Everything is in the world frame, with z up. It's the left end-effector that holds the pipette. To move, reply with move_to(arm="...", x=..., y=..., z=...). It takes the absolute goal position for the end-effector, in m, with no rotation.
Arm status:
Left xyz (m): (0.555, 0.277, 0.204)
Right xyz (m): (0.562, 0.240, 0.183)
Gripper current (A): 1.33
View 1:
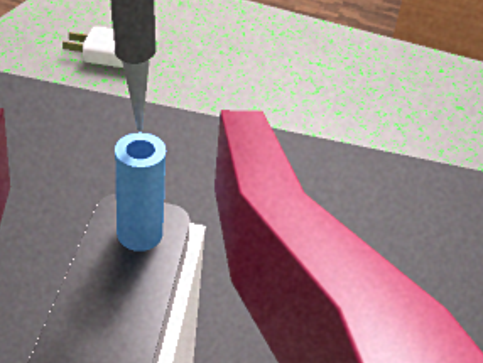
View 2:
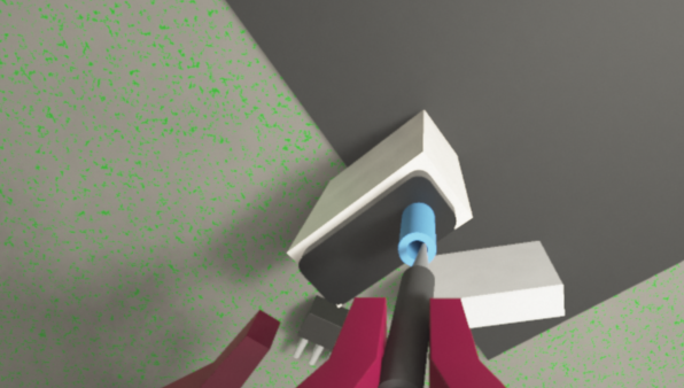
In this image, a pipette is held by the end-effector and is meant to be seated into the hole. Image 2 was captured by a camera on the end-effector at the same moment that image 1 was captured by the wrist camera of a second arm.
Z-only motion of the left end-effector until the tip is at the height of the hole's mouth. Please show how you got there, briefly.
Now at (0.555, 0.277, 0.204)
Move by (0.000, 0.000, -0.003)
x: 0.555 + 0.000 = 0.555
y: 0.277 + 0.000 = 0.277
z: 0.204 - 0.003 = 0.201
Final answer: move_to(arm="left", x=0.555, y=0.277, z=0.201)
